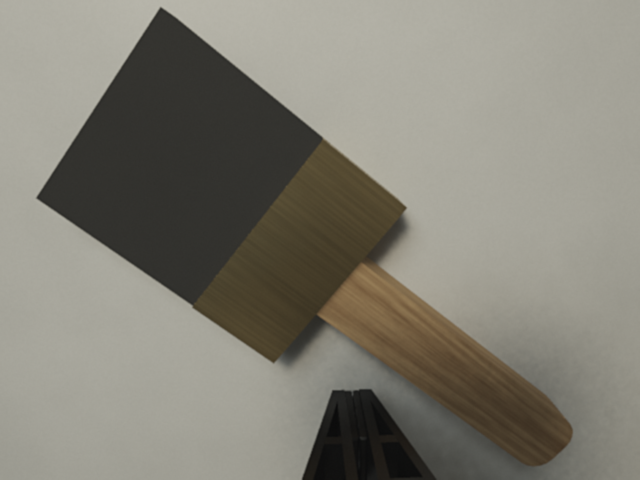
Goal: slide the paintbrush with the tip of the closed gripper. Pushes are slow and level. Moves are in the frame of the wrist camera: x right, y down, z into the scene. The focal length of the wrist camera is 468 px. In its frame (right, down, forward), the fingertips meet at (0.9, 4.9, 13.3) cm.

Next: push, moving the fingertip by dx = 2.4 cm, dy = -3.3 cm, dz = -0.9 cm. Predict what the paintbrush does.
It slides, and turns counterclockwise by about 25° (seen from above).

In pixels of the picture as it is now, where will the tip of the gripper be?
(442, 300)

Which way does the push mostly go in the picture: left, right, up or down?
up

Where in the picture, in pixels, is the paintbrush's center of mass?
(308, 259)
